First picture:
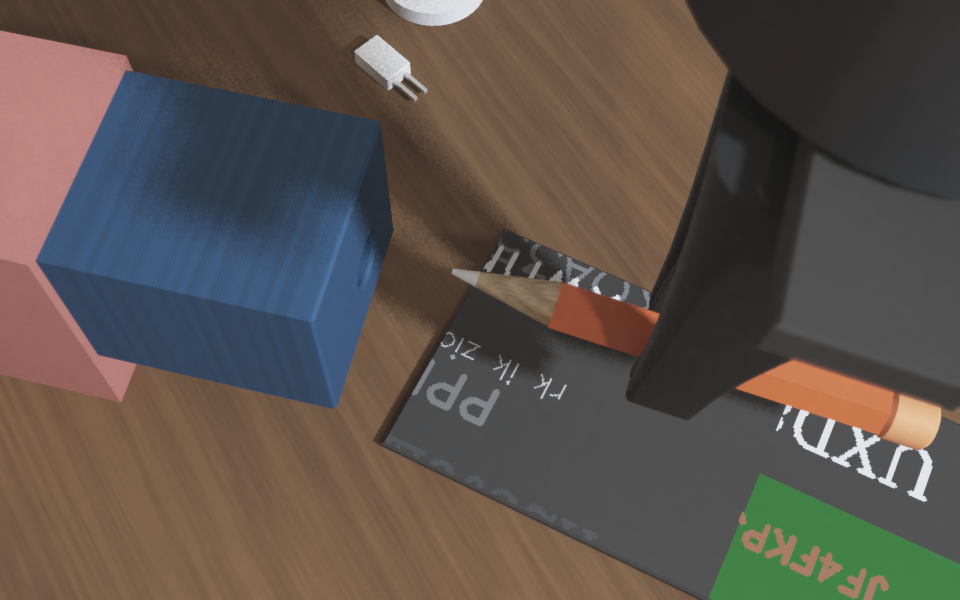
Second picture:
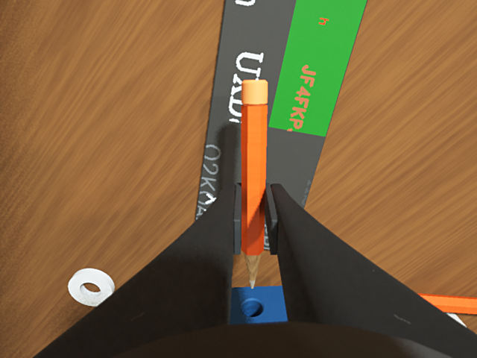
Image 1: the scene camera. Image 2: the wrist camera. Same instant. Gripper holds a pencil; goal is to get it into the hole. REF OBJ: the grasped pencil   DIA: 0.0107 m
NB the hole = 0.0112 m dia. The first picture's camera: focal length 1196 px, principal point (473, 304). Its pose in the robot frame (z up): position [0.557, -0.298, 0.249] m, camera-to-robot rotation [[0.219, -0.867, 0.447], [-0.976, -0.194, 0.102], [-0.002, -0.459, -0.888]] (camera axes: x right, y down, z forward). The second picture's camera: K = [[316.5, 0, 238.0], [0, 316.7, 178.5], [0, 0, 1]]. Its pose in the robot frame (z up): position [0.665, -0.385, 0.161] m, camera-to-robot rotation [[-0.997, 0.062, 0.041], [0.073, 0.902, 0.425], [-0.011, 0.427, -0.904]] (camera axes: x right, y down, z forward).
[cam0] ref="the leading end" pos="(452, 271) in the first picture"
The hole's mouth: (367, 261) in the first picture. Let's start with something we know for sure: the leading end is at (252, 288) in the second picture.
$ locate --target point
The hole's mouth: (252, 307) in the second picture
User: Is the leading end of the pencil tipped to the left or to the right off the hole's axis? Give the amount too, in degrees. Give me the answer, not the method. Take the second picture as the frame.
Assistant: 2.8° left
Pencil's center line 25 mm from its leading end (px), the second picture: (252, 243)
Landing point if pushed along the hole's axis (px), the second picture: (253, 314)
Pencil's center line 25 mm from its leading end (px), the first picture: (572, 310)
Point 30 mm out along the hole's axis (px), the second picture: (250, 263)
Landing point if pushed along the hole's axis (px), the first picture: (364, 252)

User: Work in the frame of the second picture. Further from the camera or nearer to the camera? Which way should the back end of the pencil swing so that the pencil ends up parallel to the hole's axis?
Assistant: Nearer

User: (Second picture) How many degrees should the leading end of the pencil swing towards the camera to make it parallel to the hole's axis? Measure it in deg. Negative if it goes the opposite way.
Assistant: -7.4

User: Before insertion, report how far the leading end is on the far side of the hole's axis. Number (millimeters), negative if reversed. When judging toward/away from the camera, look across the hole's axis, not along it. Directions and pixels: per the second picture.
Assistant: -4.7

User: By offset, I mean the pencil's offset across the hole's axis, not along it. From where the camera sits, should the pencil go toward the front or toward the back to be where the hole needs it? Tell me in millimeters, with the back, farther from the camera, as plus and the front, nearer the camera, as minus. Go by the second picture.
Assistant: +4.7 mm

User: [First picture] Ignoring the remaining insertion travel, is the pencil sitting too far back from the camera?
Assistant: No.

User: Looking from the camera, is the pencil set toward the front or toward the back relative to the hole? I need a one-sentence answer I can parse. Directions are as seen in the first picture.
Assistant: It is set toward the front.
